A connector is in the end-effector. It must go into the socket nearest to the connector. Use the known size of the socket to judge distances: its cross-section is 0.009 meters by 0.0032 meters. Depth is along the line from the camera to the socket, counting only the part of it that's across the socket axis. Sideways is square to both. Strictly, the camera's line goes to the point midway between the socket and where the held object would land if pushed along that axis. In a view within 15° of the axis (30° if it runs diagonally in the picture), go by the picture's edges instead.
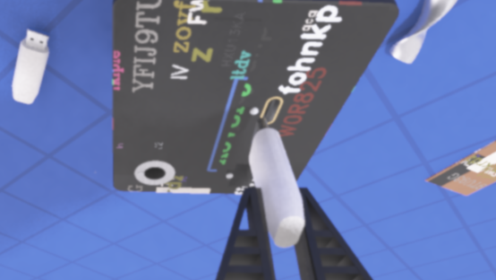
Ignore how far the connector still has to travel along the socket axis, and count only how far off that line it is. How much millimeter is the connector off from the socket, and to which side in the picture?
4 mm to the left
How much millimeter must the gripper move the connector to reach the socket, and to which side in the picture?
4 mm to the right
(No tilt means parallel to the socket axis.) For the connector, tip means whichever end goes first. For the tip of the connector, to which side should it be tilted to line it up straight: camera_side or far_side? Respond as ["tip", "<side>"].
["tip", "camera_side"]
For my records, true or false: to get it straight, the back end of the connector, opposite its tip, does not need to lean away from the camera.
False
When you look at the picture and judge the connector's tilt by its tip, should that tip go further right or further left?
The tip should go further right.
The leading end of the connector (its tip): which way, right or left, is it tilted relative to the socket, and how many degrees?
Left, 4°
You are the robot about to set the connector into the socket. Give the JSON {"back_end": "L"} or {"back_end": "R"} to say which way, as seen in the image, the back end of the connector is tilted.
{"back_end": "R"}
